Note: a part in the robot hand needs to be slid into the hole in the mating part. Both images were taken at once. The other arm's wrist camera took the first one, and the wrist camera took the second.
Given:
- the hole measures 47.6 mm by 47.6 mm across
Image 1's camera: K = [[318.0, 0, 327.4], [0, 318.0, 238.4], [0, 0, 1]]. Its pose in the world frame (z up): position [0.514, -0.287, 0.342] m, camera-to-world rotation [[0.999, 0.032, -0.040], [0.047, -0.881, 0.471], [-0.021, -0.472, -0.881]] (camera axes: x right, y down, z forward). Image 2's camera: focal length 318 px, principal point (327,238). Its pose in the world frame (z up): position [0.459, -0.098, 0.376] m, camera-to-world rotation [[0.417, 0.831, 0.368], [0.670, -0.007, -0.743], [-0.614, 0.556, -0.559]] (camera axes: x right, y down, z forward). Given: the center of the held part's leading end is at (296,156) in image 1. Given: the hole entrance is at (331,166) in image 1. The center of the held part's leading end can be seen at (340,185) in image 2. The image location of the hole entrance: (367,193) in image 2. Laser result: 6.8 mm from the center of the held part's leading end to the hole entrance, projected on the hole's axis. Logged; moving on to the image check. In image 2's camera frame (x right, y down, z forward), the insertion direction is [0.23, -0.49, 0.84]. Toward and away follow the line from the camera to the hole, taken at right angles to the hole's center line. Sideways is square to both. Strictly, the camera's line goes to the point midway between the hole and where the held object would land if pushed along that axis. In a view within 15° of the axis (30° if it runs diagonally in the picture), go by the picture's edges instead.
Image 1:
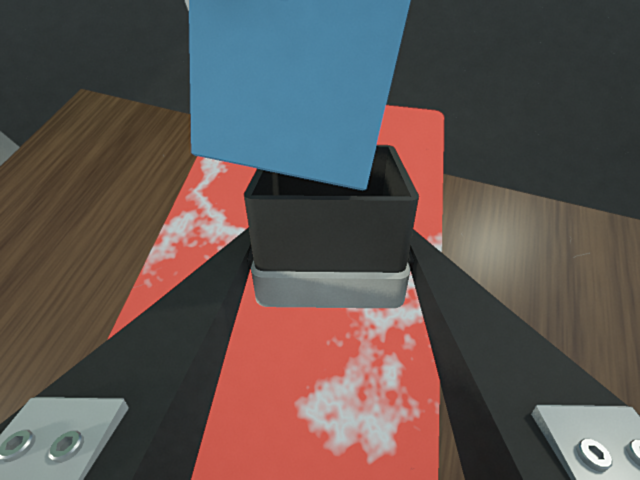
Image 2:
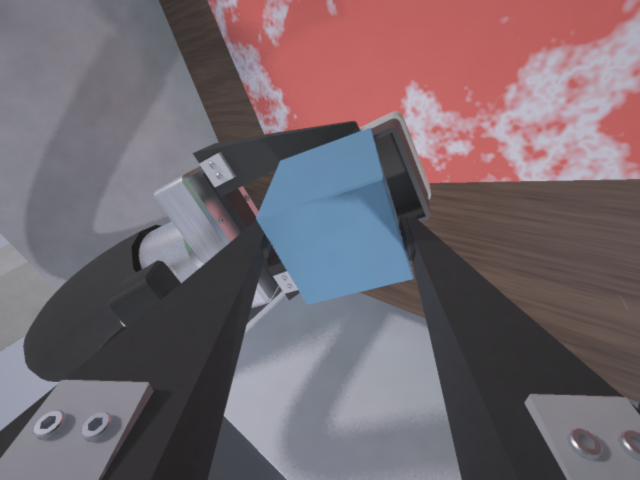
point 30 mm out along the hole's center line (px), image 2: (358,217)
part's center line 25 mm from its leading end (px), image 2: (339,209)
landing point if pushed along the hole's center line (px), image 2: (342,181)
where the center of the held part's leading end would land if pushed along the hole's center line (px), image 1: (297,176)

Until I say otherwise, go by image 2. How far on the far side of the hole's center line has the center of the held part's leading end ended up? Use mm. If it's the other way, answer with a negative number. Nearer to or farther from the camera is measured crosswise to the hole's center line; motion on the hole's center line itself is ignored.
-0.7

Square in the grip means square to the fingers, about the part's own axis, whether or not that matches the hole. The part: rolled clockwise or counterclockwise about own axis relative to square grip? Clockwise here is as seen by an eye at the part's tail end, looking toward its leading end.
counterclockwise

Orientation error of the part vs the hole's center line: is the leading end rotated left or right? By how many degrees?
left, 12 deg

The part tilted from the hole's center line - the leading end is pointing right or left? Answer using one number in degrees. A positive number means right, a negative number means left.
-12

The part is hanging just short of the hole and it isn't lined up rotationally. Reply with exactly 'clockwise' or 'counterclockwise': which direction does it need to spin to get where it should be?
counterclockwise

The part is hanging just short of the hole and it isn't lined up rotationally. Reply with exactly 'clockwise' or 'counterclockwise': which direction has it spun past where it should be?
clockwise

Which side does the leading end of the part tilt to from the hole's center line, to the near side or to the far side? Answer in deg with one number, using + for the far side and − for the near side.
-1

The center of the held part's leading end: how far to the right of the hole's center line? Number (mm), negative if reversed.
-14.6

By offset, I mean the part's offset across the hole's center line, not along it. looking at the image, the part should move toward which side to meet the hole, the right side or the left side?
the right side

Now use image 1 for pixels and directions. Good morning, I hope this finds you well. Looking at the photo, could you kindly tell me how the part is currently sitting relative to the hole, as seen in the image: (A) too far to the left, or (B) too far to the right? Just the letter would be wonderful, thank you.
A

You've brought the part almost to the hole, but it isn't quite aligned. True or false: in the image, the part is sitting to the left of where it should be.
True
